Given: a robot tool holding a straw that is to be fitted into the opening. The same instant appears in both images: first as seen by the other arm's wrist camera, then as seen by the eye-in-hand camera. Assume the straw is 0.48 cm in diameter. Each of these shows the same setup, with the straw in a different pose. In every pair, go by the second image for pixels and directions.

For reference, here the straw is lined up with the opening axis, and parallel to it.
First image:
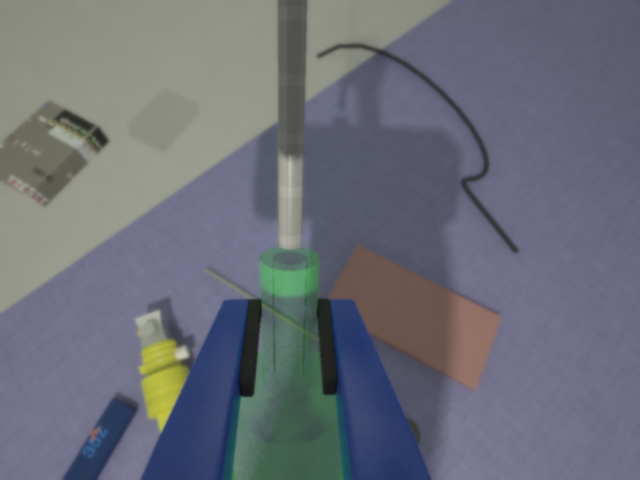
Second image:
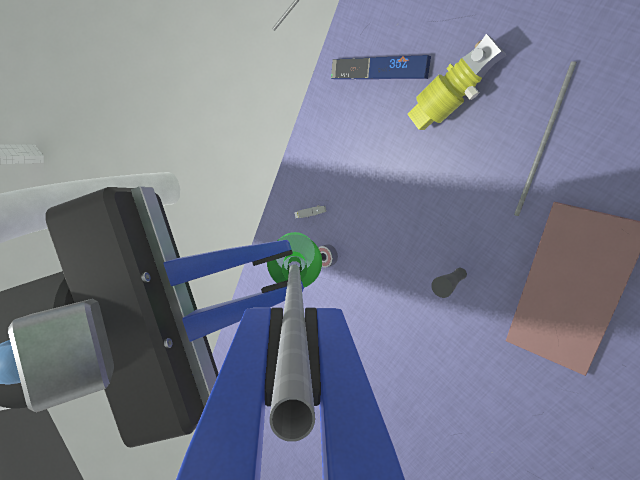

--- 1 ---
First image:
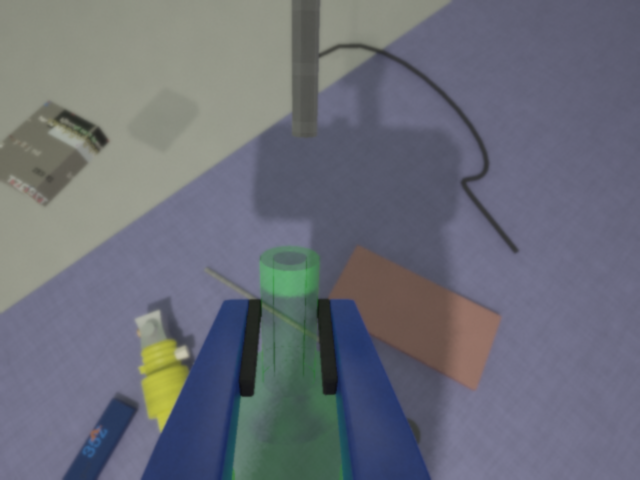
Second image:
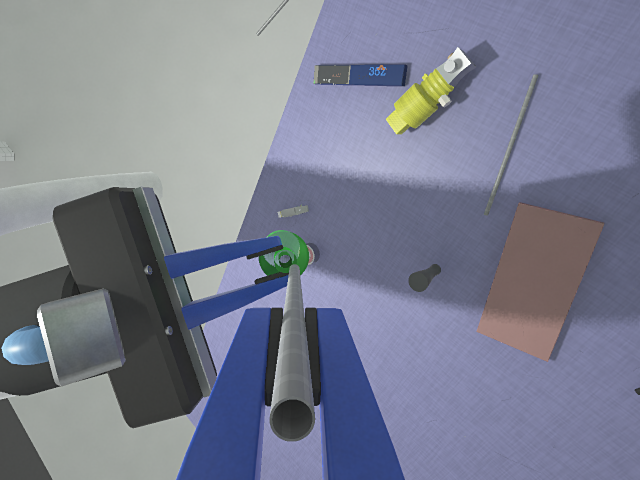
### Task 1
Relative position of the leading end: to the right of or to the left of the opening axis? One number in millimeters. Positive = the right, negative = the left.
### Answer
3.4
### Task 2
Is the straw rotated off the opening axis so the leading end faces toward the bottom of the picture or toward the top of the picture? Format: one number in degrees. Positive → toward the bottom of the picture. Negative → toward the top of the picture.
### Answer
0
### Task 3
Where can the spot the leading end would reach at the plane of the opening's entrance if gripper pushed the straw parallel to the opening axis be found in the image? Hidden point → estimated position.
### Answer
(292, 264)

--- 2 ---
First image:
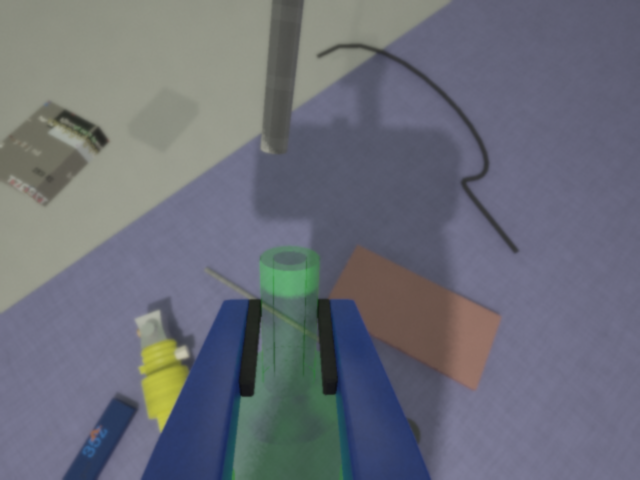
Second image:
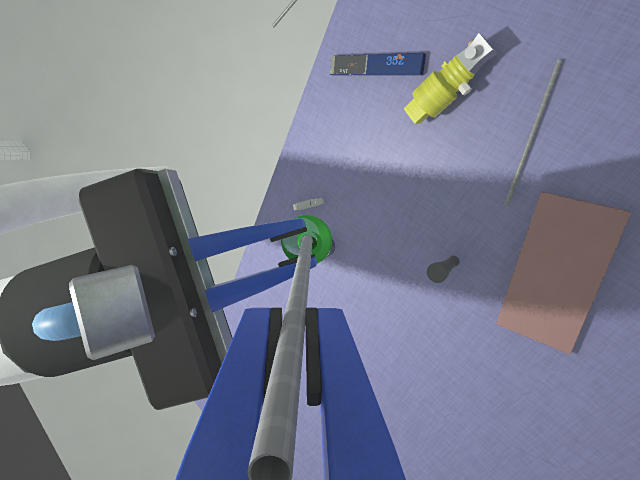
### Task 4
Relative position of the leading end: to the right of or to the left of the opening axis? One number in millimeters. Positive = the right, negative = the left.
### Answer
-2.9
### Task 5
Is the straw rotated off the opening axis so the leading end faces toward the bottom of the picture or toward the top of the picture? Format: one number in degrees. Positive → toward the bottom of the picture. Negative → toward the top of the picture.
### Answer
-8
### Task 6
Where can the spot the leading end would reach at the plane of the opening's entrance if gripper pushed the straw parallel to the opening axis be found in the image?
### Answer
(304, 238)

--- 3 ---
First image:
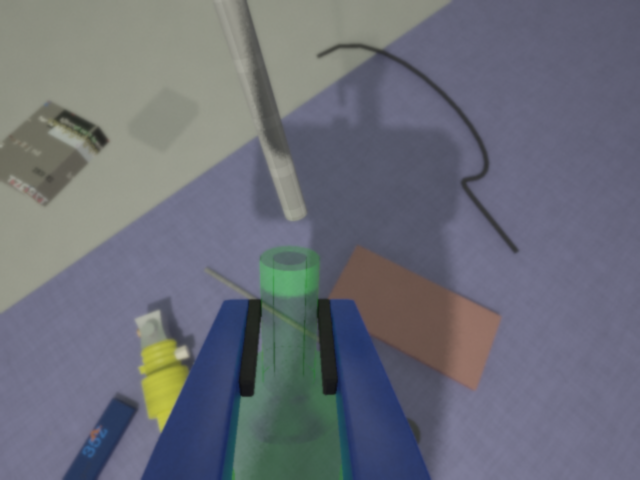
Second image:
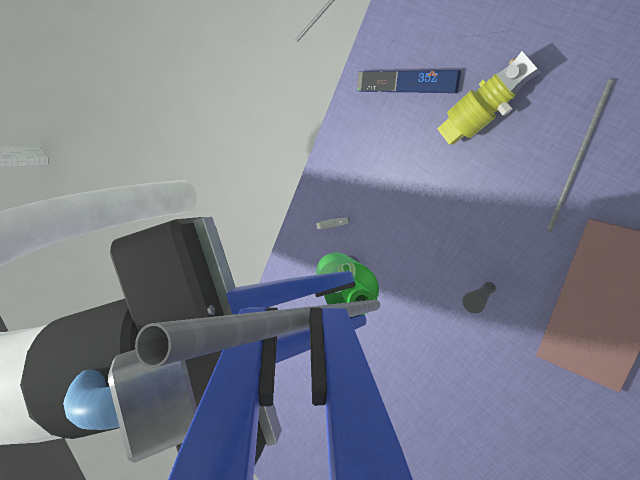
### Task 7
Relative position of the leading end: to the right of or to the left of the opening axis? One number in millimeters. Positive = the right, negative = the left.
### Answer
4.7
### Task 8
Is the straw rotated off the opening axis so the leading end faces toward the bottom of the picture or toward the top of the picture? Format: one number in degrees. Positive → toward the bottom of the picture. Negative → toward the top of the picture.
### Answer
9
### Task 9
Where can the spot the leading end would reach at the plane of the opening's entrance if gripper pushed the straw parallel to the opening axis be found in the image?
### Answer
(371, 301)
